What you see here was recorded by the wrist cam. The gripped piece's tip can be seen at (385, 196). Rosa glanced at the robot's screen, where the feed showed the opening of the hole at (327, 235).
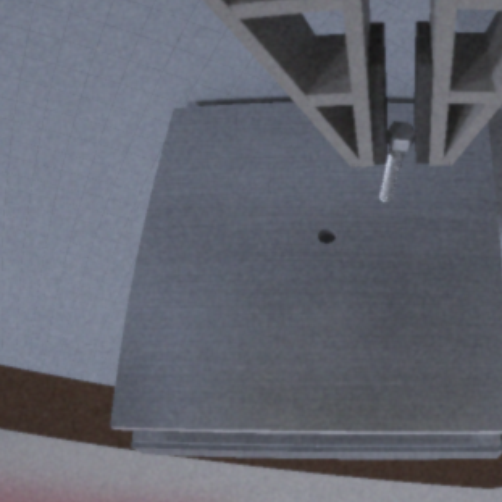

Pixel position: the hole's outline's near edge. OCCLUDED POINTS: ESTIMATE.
(327, 243)

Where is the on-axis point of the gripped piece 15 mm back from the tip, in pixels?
(395, 156)

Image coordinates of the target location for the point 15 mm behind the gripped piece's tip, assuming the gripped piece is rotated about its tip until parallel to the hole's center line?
(388, 150)

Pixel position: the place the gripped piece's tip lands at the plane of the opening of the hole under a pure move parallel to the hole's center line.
(382, 253)

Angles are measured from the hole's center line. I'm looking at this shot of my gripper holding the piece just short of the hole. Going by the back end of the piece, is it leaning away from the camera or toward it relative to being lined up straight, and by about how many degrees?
Toward the camera, 6°

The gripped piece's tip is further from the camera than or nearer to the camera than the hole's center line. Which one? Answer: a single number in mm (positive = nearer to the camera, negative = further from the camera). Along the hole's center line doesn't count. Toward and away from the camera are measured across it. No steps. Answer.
5.6

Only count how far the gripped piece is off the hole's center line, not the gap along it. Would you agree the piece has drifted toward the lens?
Yes

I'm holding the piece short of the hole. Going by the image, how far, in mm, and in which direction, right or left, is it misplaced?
13.6 mm, right
